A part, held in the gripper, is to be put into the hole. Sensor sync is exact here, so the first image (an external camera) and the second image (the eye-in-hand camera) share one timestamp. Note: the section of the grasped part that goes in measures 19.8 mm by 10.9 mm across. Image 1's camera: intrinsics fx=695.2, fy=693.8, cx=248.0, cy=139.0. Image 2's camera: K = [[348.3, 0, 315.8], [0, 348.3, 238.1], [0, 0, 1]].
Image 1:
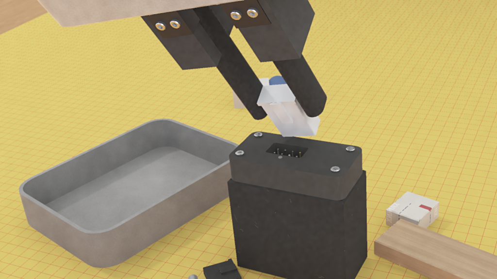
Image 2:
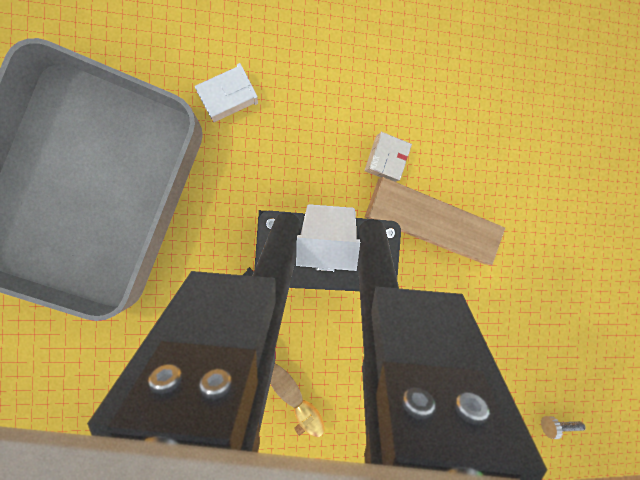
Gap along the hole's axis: 6.4 mm
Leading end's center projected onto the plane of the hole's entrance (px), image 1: [302, 138]
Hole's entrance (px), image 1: [287, 150]
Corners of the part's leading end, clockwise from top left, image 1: [287, 120], [320, 119], [315, 136], [282, 137]

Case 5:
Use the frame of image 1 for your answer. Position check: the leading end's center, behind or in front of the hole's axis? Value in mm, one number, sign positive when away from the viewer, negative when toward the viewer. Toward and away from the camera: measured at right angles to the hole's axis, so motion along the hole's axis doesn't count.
11.3
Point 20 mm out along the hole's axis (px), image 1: [284, 115]
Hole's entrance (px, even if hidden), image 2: [319, 249]
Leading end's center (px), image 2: [330, 217]

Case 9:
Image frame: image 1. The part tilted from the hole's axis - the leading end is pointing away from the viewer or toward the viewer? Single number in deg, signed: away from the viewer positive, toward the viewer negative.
22

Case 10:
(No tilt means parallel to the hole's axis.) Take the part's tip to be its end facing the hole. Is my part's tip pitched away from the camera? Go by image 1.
Yes.
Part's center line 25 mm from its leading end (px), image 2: [327, 248]
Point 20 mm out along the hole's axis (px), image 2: [327, 252]
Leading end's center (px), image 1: [301, 128]

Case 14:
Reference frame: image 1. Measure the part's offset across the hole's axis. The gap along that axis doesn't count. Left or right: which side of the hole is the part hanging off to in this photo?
right

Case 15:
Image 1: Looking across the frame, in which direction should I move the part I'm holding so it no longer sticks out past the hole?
To the left.
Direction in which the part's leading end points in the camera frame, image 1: [0.44, 0.58, 0.68]

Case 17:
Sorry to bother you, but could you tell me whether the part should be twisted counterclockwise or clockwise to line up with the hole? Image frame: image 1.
Clockwise

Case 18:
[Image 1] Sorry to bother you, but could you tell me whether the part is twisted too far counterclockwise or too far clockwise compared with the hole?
Counterclockwise
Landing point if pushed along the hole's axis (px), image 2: [327, 218]
